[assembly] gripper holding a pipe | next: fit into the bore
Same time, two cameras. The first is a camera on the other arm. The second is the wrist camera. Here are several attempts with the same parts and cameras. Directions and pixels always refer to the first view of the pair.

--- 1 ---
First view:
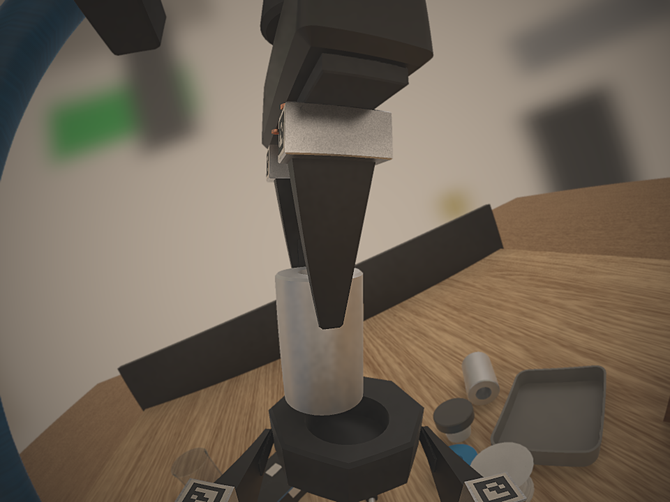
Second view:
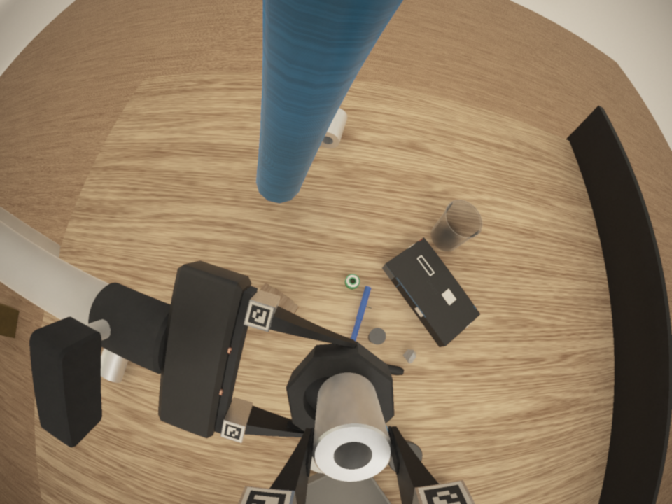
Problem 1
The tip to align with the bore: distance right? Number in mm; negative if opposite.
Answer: 10.8
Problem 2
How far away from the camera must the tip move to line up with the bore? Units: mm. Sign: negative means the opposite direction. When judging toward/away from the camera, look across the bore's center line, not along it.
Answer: -7.2
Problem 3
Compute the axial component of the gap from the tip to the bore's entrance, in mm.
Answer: 9.8 mm

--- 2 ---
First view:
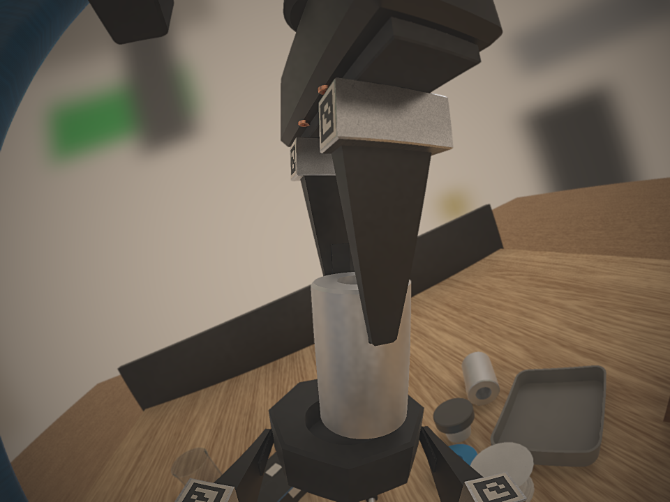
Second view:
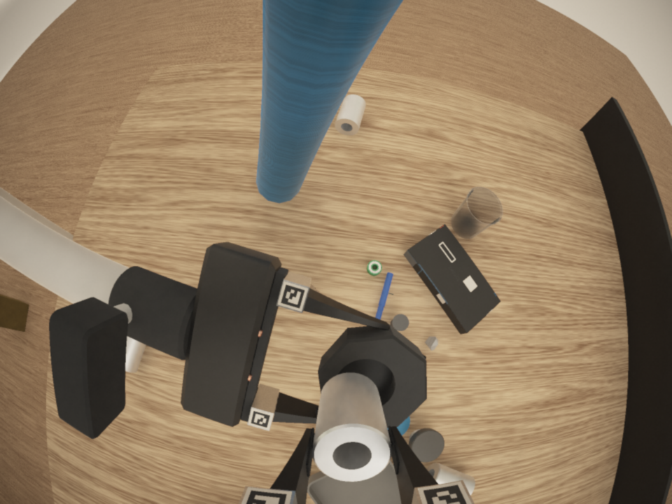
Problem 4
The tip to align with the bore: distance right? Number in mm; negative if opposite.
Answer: -7.6
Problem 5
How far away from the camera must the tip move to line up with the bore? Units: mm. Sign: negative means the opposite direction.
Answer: 8.1
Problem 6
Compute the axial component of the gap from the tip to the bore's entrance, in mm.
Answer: 9.6 mm

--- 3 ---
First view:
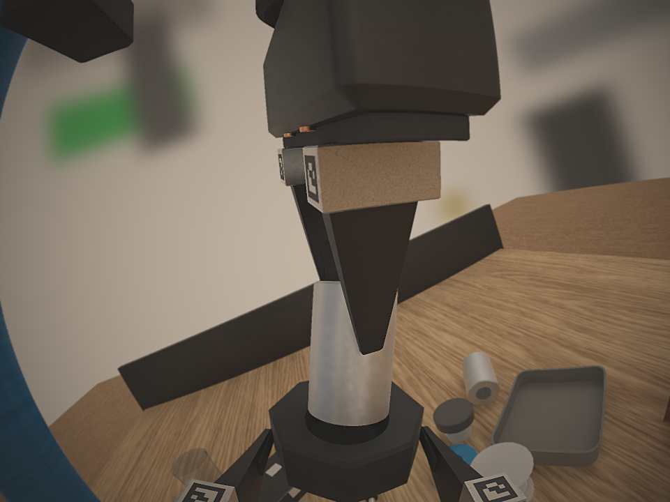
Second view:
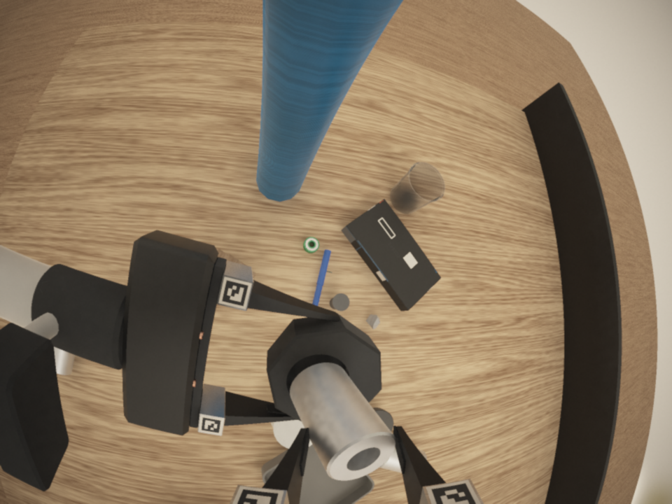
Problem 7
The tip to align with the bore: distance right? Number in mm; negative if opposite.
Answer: -0.7
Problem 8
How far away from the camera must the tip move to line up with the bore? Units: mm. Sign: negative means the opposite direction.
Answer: 0.0
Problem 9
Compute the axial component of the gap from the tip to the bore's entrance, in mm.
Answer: 4.9 mm
